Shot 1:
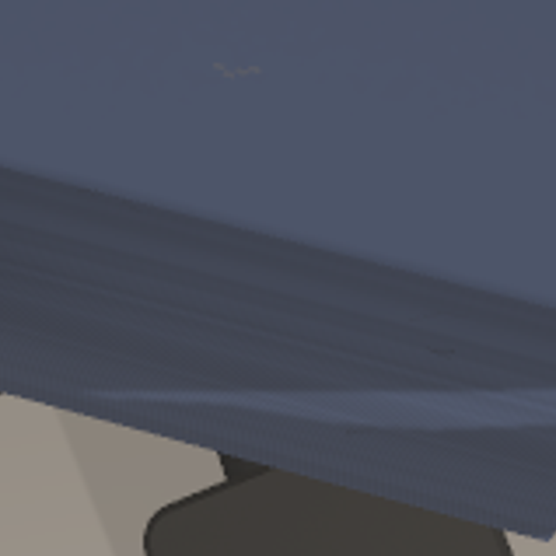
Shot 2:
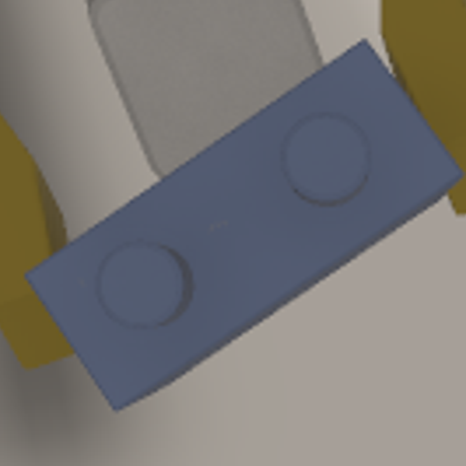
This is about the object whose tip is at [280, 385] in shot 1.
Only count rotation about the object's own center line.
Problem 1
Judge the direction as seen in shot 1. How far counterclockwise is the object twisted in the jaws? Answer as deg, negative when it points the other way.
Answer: -15
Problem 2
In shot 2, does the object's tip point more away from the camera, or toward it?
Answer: Toward
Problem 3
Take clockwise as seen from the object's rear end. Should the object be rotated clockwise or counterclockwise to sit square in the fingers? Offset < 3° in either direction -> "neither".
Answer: Counterclockwise
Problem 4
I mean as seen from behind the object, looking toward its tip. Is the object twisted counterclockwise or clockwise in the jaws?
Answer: Clockwise
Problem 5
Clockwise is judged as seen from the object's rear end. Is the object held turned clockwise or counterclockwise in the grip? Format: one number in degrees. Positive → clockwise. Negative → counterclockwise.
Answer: 15
